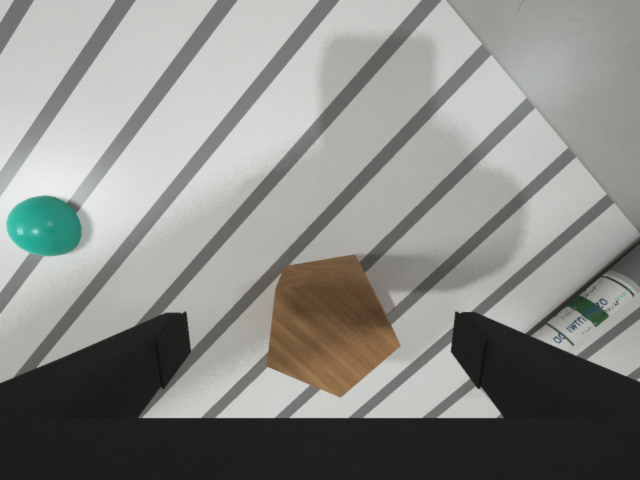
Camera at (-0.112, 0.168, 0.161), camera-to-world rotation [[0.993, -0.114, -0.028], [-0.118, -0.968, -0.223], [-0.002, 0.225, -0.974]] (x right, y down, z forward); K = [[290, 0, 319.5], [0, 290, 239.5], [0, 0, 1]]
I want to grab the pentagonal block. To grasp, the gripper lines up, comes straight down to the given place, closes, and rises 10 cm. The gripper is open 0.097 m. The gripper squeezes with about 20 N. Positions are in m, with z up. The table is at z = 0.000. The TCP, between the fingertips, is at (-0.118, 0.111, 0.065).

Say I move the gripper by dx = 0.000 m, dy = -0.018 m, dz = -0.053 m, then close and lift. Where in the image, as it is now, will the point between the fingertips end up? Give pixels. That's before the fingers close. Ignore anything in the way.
(323, 310)

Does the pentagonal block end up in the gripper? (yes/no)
yes

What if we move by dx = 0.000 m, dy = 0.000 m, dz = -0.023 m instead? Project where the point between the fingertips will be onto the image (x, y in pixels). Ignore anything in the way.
(320, 303)

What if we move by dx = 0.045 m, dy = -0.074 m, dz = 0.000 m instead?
(446, 478)

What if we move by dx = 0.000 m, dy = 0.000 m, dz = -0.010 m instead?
(320, 318)

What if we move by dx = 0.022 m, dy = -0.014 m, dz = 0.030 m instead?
(407, 425)

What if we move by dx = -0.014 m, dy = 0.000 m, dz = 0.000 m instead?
(284, 335)

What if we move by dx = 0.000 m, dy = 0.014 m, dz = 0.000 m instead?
(316, 297)

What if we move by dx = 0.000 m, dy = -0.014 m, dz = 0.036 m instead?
(327, 456)

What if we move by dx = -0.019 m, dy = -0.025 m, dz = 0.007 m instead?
(276, 409)
